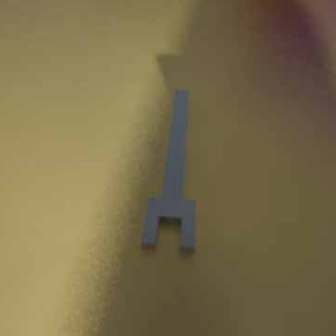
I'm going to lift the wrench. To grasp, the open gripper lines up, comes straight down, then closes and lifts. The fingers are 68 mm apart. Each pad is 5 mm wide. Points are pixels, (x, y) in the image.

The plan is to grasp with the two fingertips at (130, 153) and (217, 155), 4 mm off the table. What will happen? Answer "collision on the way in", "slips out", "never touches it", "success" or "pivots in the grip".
success
